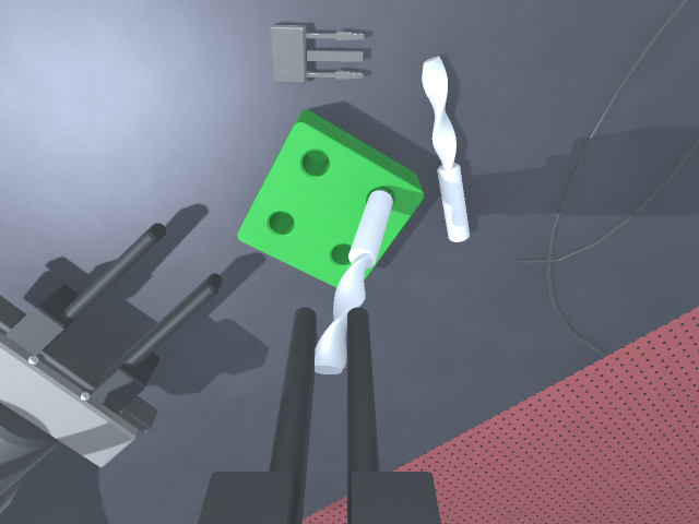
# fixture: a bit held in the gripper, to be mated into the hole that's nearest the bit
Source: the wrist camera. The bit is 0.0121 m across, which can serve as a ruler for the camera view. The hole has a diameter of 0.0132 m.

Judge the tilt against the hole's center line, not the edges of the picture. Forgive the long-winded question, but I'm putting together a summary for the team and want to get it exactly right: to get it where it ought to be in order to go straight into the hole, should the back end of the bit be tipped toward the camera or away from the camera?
Toward

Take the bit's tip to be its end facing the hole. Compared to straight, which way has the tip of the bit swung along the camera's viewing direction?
Toward the camera

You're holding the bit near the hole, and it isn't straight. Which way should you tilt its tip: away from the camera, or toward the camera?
away

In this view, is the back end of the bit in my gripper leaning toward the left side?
Yes

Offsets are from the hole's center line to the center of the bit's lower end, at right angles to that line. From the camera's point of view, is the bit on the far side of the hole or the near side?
The near side

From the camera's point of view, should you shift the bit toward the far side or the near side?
The far side

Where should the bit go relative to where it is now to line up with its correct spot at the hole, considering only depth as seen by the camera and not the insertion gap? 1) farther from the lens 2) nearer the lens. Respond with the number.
1
